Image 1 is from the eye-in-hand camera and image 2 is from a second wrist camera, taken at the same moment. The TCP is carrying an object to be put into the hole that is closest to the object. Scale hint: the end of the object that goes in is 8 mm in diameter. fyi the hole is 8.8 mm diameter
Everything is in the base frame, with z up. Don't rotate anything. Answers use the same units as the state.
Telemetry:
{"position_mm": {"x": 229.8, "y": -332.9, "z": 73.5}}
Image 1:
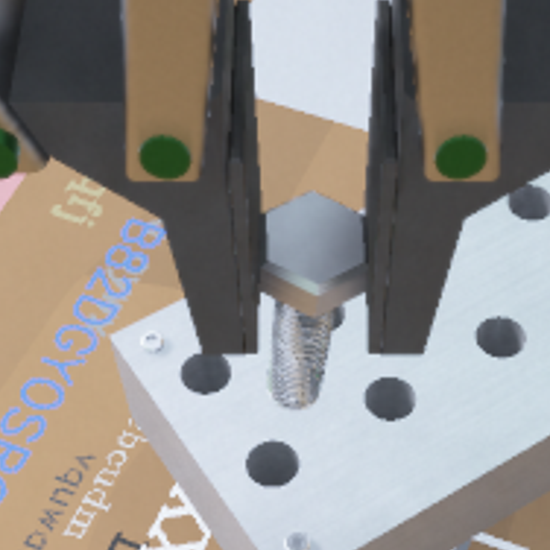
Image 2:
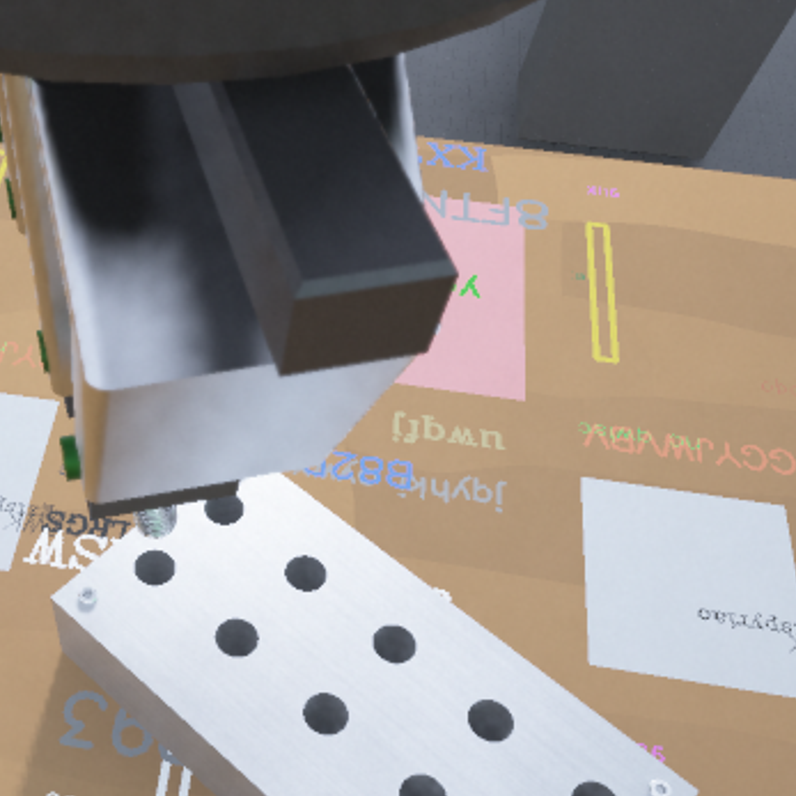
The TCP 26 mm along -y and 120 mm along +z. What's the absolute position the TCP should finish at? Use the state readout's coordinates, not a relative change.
{"x": 229.8, "y": -358.9, "z": 193.5}
